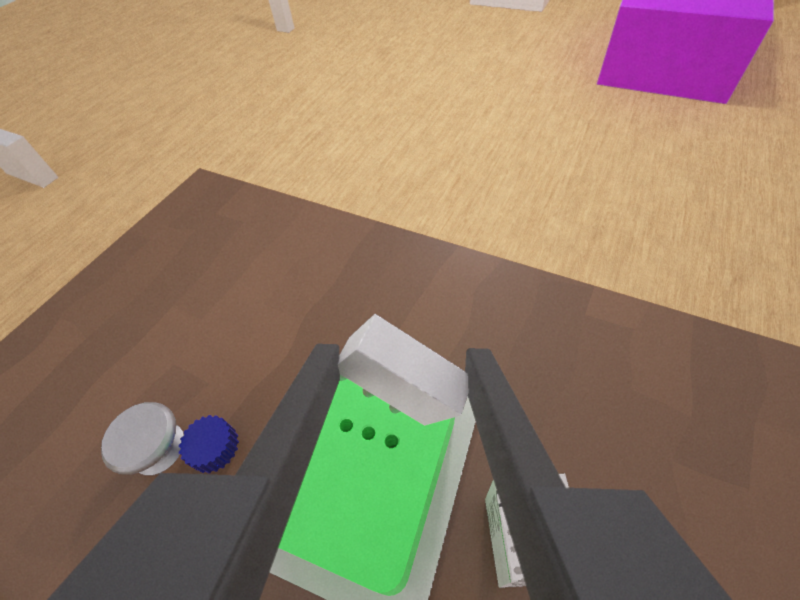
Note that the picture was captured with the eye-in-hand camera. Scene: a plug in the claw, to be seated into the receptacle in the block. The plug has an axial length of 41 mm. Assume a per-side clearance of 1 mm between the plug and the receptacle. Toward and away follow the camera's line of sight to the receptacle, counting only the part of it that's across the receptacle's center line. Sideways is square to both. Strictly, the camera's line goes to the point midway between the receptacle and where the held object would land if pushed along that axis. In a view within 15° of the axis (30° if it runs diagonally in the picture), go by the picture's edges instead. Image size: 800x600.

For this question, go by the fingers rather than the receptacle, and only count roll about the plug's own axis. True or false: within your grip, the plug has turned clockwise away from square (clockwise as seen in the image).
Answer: True
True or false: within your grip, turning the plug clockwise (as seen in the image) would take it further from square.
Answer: True
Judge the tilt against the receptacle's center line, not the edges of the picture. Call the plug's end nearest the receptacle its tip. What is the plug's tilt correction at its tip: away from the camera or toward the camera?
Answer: The tip needs 22° toward the camera.
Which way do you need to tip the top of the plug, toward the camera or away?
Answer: away
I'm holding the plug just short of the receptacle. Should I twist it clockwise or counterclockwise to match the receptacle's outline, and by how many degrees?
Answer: Counterclockwise, 3 degrees.
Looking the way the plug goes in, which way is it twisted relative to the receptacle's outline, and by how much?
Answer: Clockwise, 3°
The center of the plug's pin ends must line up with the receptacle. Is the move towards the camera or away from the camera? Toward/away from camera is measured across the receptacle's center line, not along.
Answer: Away
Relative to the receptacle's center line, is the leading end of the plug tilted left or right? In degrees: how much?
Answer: Left, 23°
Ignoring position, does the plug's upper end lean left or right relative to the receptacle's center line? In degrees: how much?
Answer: Right, 23°
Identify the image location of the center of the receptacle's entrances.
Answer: (368, 432)
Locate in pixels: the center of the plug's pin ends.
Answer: (368, 391)
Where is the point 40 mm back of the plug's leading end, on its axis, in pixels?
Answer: (416, 365)
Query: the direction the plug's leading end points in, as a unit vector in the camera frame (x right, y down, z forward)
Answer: [-0.41, 0.38, 0.83]
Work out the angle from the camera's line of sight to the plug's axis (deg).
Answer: 24°
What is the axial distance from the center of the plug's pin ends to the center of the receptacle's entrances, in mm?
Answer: 56.5 mm
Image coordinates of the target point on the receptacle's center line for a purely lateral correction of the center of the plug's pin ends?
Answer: (349, 382)
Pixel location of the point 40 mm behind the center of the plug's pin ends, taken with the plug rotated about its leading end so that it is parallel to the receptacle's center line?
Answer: (351, 335)
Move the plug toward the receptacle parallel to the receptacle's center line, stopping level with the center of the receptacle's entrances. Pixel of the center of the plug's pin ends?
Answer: (383, 440)
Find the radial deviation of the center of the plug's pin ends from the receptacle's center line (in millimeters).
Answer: 8.3 mm
